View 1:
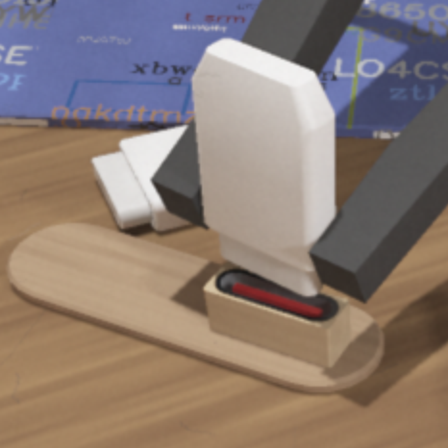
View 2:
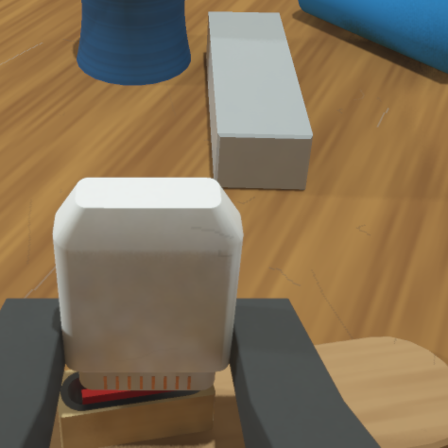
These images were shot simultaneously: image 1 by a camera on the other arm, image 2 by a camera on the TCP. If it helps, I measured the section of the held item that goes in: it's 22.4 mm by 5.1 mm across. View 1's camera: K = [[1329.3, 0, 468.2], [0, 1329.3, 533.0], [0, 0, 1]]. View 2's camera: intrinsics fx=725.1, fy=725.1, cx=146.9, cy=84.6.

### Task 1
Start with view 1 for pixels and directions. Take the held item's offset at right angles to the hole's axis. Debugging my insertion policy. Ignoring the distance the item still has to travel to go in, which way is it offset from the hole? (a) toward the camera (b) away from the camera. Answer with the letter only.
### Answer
b
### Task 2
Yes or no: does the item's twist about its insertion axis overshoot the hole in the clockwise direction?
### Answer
Yes
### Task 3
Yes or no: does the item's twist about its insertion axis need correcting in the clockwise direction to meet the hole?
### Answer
No
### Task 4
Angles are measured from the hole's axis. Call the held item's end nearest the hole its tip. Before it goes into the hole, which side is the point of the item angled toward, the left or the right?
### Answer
It's angled toward the left.
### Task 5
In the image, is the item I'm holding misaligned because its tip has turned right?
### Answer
No
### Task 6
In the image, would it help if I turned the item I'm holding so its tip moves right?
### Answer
Yes
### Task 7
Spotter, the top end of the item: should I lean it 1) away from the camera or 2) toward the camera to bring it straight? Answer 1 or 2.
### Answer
2
